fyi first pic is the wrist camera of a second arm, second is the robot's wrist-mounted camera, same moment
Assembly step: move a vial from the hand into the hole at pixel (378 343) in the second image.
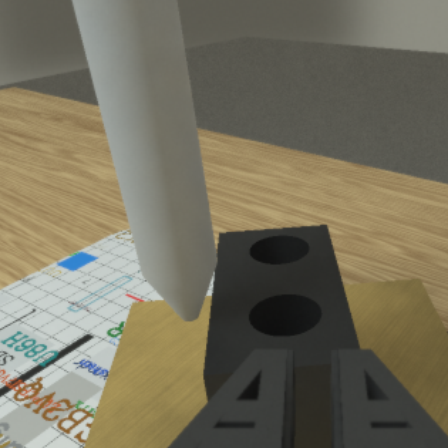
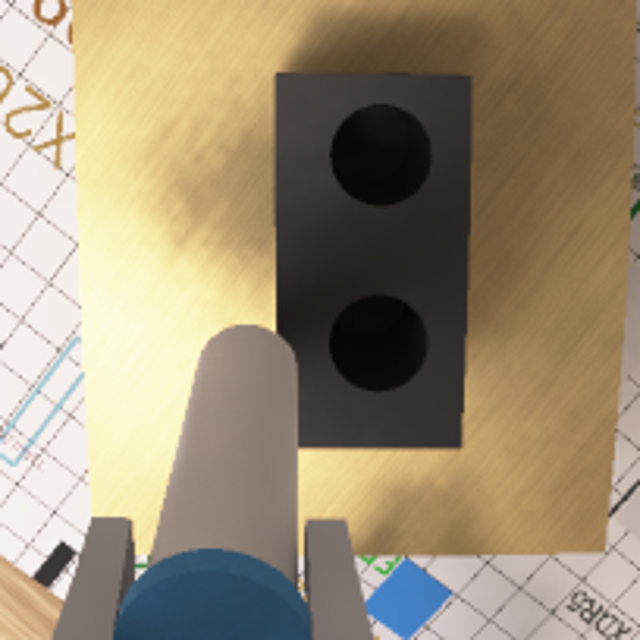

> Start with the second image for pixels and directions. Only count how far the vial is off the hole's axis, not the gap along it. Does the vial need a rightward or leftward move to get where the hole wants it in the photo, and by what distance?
Rightward, 27 mm

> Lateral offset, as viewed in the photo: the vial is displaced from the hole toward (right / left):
Left

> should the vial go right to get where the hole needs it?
yes

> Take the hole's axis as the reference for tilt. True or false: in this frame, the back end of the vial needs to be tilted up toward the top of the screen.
True

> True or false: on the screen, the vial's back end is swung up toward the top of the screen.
False

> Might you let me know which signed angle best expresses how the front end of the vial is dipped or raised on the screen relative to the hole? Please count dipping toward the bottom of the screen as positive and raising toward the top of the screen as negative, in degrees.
-5°
